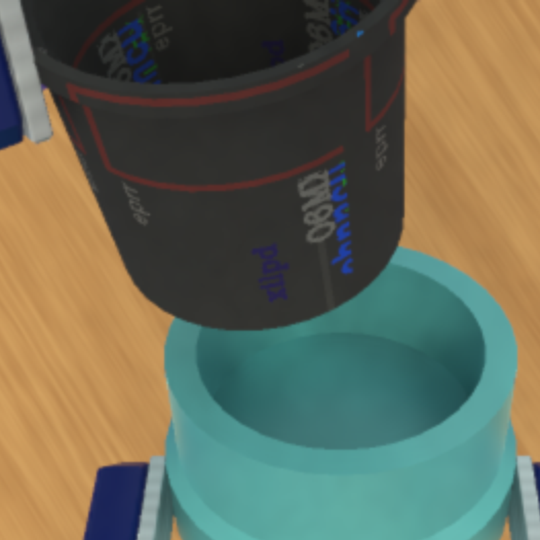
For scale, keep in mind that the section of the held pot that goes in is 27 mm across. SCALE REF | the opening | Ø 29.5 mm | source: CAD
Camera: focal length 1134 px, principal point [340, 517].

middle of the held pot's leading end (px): [261, 222]
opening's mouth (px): [340, 345]
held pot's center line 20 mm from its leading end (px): [223, 34]
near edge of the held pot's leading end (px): [264, 329]
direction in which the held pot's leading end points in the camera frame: [0.09, 0.53, 0.84]
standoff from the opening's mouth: 0.0130 m
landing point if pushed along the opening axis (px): [268, 329]
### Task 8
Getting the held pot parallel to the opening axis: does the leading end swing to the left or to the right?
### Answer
left
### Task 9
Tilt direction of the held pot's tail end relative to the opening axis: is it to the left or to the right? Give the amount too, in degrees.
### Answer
left, 6°
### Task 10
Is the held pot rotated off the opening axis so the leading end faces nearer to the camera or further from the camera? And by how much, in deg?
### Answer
further, 8°
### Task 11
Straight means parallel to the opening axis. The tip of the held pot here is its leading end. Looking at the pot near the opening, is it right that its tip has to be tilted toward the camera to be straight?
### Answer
Yes
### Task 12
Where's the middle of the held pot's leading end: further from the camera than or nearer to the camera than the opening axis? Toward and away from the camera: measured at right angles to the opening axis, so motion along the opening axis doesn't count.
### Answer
further
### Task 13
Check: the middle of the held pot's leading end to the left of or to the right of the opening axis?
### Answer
left
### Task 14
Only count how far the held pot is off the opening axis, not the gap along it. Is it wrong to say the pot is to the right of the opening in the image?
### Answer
Yes
